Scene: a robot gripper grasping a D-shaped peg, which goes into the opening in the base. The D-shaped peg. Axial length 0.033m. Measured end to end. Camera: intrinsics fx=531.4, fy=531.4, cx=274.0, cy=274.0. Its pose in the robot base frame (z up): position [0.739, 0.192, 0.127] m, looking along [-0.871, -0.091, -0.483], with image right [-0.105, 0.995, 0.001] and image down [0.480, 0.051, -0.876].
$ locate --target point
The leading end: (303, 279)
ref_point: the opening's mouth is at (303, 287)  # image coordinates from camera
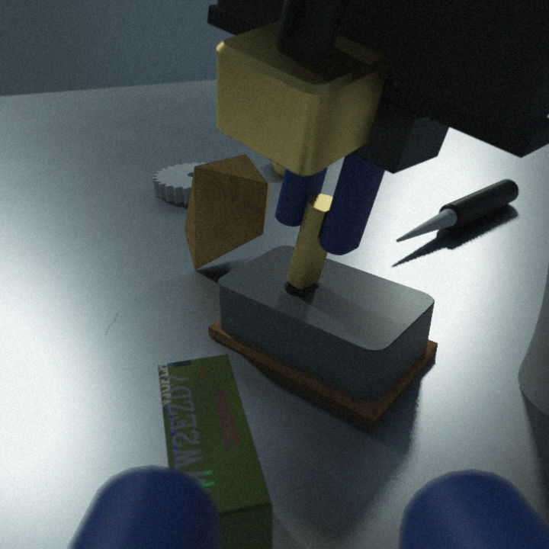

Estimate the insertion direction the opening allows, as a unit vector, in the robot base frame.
[0.00, 0.00, -1.00]

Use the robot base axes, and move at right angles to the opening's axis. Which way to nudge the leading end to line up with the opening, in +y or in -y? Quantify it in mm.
0.0 mm

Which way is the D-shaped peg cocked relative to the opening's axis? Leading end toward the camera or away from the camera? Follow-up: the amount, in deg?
6 degrees away

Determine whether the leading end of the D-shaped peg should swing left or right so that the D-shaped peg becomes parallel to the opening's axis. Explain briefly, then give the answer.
Leading end at (303, 279)
30 mm back along its center line: (323, 210)
If it were straight, that would be at (305, 205)
The difference has a component of 17.7 px right
At about 2.89 px/mm, that's 17.7 / 2.89 = 6.1 mm
Its upper end leans asin(6.1 / 30) = 12° that way, so its leading end points left
Answer: right

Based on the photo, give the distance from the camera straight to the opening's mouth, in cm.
20.2 cm

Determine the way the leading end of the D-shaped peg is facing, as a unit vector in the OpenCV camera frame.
[-0.20, 0.80, 0.57]

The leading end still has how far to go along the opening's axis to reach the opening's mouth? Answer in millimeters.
3.2 mm

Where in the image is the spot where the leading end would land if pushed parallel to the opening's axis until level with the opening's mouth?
(303, 287)

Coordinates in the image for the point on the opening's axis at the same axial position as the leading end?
(303, 279)

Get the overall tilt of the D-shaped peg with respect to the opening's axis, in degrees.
13
